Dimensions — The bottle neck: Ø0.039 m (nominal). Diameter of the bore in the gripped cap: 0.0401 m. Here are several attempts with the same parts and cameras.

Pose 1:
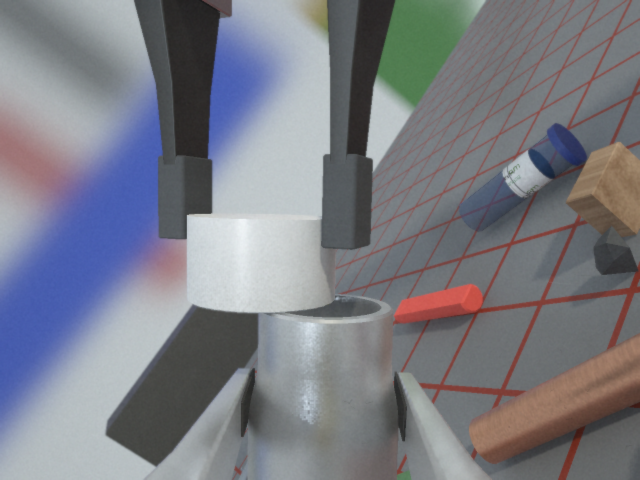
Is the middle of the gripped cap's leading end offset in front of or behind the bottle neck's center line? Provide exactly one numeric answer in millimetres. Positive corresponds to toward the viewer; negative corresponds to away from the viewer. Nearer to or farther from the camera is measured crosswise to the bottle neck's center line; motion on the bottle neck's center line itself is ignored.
-9.7
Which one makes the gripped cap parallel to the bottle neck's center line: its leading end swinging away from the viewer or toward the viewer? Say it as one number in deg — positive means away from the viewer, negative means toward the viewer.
0
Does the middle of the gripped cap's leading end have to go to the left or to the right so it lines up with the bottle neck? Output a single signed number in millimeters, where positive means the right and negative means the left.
19.2
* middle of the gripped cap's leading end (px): (262, 297)
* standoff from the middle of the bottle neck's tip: 0.1 mm

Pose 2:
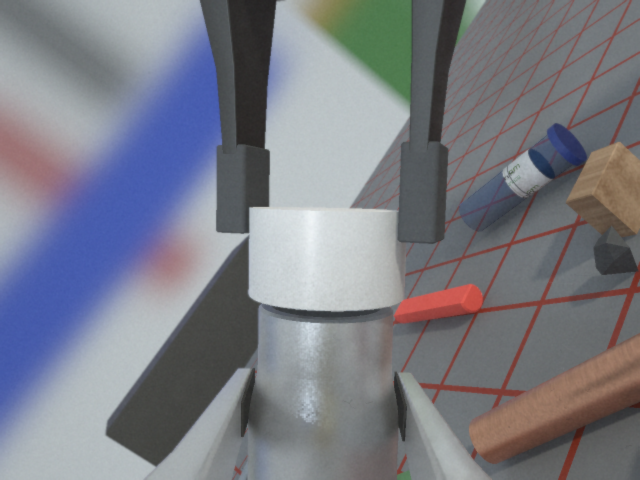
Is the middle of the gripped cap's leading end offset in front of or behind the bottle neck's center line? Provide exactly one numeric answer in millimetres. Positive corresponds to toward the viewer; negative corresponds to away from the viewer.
0.0
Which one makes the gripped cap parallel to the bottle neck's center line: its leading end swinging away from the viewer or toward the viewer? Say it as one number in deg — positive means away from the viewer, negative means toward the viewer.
0
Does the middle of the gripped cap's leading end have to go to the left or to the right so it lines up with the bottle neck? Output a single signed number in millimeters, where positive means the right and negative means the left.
0.0
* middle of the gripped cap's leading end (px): (326, 295)
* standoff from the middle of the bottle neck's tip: 3.0 mm

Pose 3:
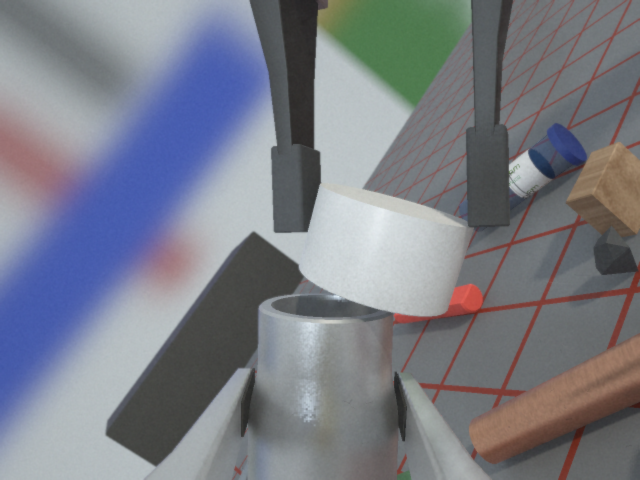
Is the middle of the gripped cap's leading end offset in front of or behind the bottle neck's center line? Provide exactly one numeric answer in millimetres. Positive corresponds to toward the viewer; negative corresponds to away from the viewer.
-2.5
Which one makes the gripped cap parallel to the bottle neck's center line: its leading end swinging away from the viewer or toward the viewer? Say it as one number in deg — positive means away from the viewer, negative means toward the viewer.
-6
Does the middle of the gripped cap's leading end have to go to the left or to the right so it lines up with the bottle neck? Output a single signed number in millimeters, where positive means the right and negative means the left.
-13.4
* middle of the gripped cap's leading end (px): (372, 285)
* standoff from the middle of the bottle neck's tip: 5.7 mm

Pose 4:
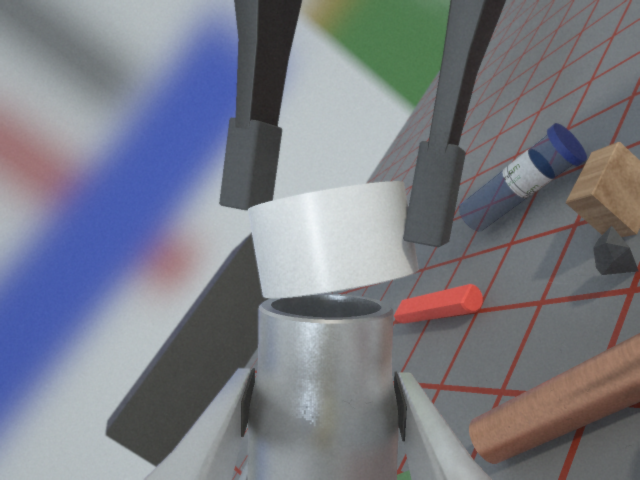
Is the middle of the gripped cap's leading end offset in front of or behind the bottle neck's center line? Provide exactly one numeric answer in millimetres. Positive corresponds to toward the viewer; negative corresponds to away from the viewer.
1.9
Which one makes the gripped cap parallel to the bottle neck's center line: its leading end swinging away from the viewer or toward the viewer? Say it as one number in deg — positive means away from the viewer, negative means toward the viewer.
4
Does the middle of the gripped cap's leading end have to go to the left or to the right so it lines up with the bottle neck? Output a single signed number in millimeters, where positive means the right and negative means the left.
-4.0
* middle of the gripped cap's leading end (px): (340, 282)
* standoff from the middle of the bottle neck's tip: 7.0 mm

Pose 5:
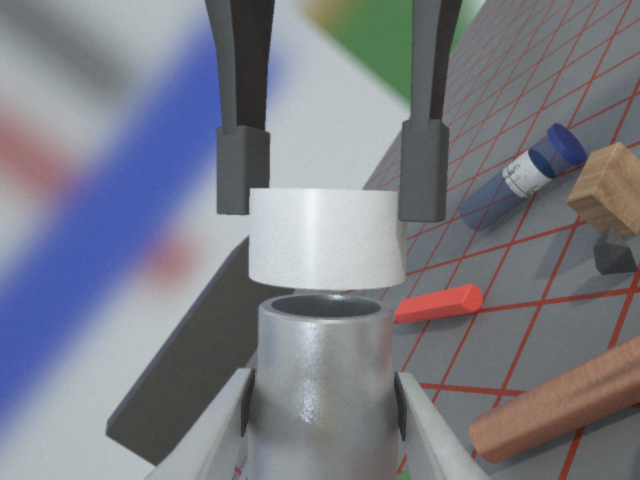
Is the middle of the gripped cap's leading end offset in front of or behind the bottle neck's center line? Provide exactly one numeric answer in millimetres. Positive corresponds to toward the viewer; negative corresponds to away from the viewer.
0.1
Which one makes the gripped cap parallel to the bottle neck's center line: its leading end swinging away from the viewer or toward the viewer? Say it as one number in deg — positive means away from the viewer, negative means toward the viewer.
0
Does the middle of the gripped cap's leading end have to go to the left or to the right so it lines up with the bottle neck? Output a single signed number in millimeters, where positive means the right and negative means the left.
0.0
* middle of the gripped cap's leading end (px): (327, 276)
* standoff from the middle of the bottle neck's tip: 8.3 mm

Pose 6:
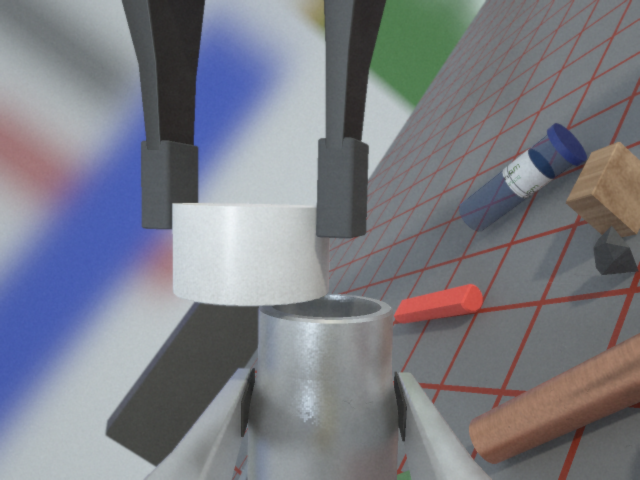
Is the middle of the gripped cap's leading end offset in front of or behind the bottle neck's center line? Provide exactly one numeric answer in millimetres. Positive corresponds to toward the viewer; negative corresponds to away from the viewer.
-2.6
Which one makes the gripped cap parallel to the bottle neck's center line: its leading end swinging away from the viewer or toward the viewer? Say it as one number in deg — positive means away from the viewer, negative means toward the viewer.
0
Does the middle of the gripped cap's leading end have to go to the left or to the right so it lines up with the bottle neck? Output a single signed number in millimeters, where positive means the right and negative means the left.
21.6
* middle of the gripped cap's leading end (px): (252, 290)
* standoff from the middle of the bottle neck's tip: 3.6 mm

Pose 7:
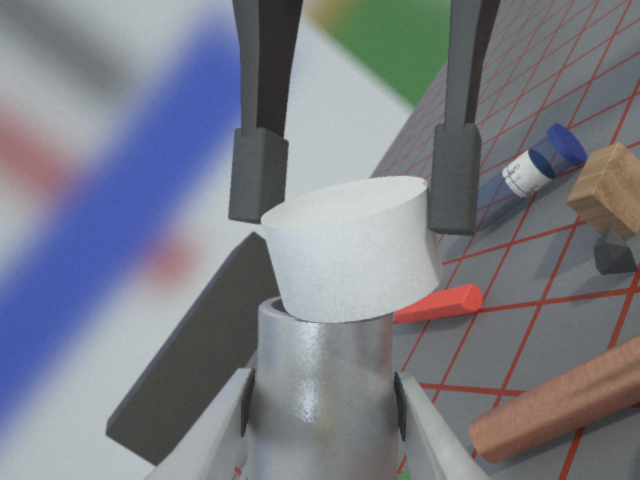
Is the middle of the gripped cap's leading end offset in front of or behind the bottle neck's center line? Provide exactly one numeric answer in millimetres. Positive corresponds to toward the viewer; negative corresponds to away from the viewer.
5.9
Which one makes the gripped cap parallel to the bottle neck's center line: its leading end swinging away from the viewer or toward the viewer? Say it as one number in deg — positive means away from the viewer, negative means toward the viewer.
-13
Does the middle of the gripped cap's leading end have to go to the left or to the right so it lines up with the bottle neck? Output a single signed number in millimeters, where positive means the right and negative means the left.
-10.0
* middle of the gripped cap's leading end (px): (361, 285)
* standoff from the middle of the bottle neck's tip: 7.1 mm

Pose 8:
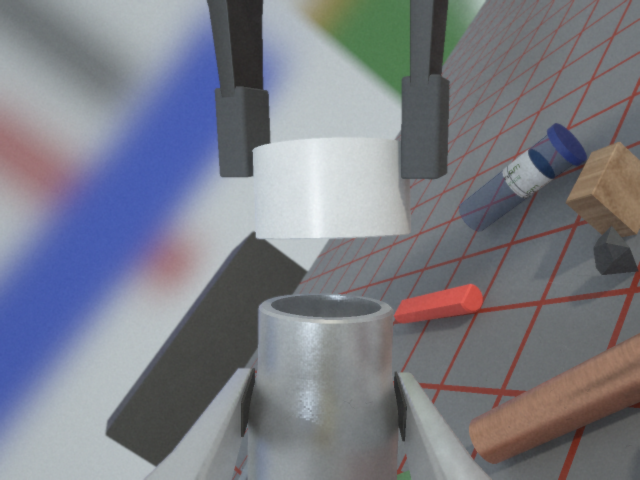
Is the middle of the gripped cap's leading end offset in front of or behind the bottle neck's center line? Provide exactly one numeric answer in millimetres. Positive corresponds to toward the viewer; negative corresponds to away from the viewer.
-2.1
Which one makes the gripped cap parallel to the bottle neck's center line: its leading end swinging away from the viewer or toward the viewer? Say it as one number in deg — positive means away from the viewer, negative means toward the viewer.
2
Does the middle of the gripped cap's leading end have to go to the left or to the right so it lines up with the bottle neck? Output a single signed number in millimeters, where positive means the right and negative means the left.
-1.6
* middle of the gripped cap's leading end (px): (333, 235)
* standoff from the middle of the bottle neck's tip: 20.1 mm
